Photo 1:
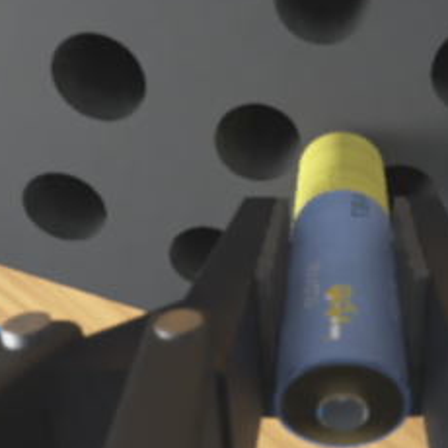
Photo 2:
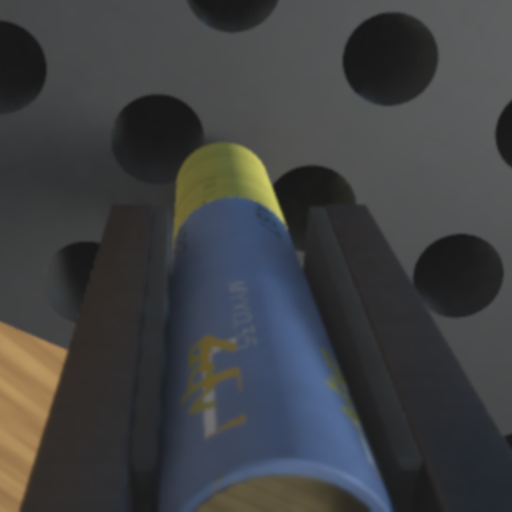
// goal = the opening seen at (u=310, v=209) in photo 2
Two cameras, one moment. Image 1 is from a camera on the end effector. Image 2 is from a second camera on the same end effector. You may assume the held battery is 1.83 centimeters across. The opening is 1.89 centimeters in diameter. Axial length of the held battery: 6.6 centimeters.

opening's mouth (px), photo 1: [257, 143]
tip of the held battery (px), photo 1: [341, 169]
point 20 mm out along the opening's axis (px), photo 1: [246, 190]
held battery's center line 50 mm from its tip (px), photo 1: [342, 327]
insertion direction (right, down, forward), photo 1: [-0.01, -0.55, 0.84]
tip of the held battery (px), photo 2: [222, 185]
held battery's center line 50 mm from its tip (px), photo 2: [254, 398]
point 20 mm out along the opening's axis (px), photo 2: [339, 267]
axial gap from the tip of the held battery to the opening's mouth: 1.2 mm
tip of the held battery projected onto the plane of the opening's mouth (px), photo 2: [221, 182]
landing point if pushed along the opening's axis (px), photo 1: [341, 166]

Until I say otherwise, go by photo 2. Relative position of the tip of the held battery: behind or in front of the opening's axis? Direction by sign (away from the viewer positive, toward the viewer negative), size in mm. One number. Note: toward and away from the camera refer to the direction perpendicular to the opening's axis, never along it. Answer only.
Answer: -11.2

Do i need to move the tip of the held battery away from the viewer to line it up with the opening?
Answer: yes

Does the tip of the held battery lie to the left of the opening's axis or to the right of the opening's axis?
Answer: left

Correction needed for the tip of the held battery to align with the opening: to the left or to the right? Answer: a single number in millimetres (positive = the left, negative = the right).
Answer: -15.4

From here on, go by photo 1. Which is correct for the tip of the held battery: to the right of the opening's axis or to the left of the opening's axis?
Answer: right

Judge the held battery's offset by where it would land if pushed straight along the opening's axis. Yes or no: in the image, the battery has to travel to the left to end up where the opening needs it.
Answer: Yes
